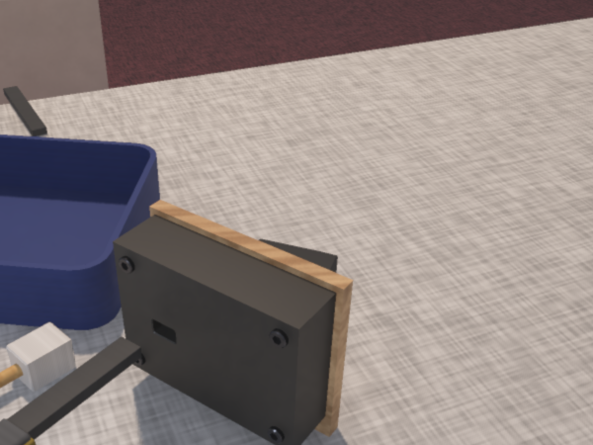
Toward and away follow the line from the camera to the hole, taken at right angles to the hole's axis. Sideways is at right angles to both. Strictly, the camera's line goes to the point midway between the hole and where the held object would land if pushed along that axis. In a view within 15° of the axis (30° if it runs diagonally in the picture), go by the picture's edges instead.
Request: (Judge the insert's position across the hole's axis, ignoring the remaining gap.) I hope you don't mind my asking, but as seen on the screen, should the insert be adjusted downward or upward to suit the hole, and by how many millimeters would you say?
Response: Downward, 2 mm
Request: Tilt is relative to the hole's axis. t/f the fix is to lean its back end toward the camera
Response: false
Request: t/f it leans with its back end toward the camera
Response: true
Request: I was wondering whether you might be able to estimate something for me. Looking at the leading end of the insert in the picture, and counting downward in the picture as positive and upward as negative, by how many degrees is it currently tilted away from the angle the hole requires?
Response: +1.5°
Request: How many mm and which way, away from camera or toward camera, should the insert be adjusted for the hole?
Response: 3 mm toward the camera.
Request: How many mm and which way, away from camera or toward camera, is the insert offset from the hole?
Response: 3 mm away from the camera.
